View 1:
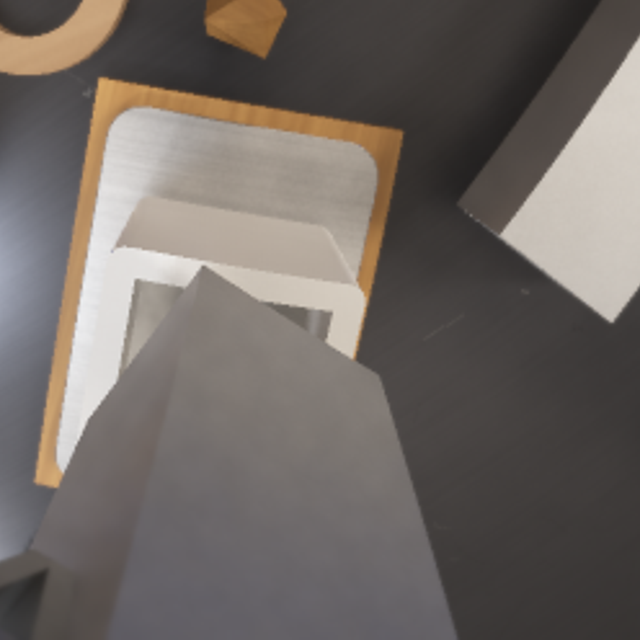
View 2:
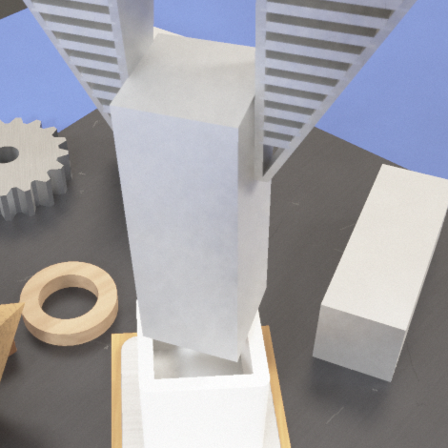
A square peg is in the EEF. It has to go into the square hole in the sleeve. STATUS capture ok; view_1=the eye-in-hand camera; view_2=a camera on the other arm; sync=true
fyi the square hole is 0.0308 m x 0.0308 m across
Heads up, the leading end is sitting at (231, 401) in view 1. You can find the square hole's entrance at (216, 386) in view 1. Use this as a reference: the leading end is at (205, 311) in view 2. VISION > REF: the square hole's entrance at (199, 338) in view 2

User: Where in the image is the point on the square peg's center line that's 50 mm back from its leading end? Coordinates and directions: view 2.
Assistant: (200, 195)
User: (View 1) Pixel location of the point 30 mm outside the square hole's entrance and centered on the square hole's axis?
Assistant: (213, 477)
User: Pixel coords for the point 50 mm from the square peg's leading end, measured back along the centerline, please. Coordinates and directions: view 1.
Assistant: (209, 620)
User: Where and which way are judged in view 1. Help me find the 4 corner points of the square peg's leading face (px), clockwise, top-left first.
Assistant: (203, 264), (379, 375), (256, 520), (87, 419)
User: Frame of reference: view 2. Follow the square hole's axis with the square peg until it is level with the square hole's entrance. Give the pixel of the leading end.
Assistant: (205, 332)
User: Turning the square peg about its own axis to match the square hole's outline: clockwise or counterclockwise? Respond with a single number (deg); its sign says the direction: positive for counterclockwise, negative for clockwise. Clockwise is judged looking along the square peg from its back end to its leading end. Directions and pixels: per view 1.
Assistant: 24
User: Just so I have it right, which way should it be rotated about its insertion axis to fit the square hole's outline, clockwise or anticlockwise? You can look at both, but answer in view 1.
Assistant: Anticlockwise
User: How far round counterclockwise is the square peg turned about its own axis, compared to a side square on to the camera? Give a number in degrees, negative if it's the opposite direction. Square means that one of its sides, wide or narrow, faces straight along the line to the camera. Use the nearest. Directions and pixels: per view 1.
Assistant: -30
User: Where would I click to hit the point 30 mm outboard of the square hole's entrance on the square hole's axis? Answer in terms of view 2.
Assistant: (200, 273)
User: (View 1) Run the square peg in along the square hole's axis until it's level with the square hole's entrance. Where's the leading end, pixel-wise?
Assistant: (231, 375)
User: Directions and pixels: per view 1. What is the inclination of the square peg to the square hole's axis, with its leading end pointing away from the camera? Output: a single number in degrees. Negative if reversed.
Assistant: -2
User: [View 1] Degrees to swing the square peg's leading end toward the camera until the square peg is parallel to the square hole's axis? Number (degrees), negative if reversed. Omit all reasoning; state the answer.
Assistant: -2
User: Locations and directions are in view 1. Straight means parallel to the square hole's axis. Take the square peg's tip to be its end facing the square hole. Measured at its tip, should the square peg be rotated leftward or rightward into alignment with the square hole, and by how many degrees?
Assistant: Leftward, 3°
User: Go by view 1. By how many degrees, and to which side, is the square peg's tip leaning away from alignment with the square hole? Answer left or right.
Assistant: 3 degrees, right
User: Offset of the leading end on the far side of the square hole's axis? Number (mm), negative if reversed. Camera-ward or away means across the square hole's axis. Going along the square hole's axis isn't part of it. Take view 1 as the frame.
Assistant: -2
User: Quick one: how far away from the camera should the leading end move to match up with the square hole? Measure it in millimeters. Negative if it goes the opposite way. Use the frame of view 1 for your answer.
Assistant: 2
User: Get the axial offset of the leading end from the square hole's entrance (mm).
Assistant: 10 mm
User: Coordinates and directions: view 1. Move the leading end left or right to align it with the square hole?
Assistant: Left
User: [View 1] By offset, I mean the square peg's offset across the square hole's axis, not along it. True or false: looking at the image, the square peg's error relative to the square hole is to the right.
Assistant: True
